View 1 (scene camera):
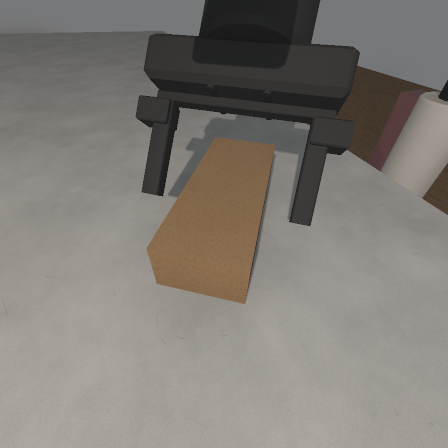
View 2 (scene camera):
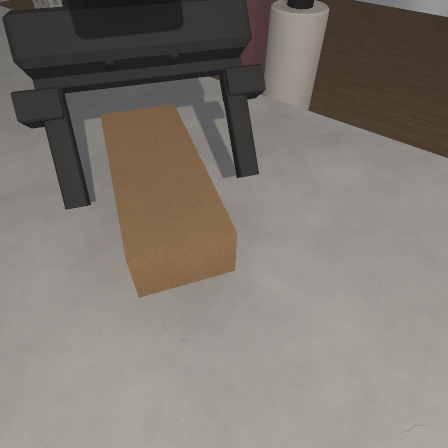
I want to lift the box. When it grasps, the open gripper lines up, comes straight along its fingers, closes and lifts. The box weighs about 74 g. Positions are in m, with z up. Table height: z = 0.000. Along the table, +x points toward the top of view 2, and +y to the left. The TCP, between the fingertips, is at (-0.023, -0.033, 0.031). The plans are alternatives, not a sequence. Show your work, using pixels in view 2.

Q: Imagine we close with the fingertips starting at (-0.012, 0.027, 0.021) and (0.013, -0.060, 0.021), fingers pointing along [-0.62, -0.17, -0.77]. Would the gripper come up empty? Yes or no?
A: Open fingertips: (78, 189) and (213, 167)
Their height above the table: 0.021 m
Way in: clear.
The fingers overlap it by 0.023 m from their tips.
Width at the pads: 0.059 m
Once gripped, the pads press on it head-on.
Weight: about 74 g
Center of mass: (159, 183)
The pads can hold that.
Answer: No

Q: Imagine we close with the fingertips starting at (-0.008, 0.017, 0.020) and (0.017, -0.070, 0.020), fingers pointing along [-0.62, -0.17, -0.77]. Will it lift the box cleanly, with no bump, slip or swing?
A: Open fingertips: (96, 187) and (227, 165)
Their height above the table: 0.020 m
Way in: clear.
The fingers overlap it by 0.024 m from their tips.
Width at the pads: 0.057 m
Once gripped, the pads press on it head-on.
Weight: about 74 g
Center of mass: (159, 183)
The pads can hold that.
Answer: Yes

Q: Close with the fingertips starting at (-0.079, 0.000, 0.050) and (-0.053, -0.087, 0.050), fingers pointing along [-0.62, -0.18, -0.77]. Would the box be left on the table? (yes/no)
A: Open fingertips: (74, 240) and (262, 202)
Their height above the table: 0.050 m
Way in: clear.
Between the pads: nothing. They close 0.015 m short of it.
Answer: yes

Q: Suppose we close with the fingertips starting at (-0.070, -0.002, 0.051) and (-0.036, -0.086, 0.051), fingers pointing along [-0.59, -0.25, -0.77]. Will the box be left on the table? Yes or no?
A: Open fingertips: (83, 225) and (257, 178)
Their height above the table: 0.051 m
Way in: clear.
Between the pads: nothing. They close 0.016 m short of it.
Answer: Yes

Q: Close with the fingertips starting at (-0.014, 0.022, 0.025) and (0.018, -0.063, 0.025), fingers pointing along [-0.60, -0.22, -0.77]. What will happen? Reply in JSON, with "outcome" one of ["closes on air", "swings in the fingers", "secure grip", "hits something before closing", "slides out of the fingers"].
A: Open fingertips: (84, 187) and (217, 159)
Their height above the table: 0.025 m
Way in: clear.
The fingers overlap it by 0.018 m from their tips.
Width at the pads: 0.057 m
Once gripped, the pads press on it head-on.
Weight: about 74 g
Center of mass: (159, 183)
The pads can hold that.
Answer: {"outcome": "secure grip"}

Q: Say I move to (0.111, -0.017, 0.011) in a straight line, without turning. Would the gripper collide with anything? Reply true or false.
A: Path of the gripper's tip: (167, 190) to (169, 110)
Height above the table: 0.031 m to 0.011 m
After 0.069 m, a finger hits the box at (101, 122).
Answer: true
